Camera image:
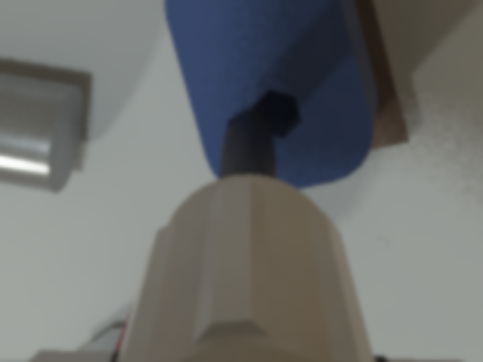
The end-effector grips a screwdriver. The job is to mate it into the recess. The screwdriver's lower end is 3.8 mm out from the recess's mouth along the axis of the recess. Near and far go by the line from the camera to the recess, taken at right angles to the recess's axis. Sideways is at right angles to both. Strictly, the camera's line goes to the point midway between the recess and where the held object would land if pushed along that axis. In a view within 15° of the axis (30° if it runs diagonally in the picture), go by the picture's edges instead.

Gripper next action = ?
Tilt the screwdriver's tail end 7 degrees left and 6 degrees away from the camera, pivoting on its tip. Turn it 16 degrees counterclockwise, as seen from its tail end. Shift the screwdriver 3 mm right and 5 mm toward the camera. Then slide it straight in.
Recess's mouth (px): (276, 114)
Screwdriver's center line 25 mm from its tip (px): (248, 165)
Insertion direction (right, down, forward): [0.17, -0.19, 0.97]
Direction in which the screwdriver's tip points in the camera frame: [0.02, -0.15, 0.99]
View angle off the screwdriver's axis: 14 degrees
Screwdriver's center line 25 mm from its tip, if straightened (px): (227, 169)
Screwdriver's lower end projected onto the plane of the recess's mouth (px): (251, 127)
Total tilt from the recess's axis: 9 degrees
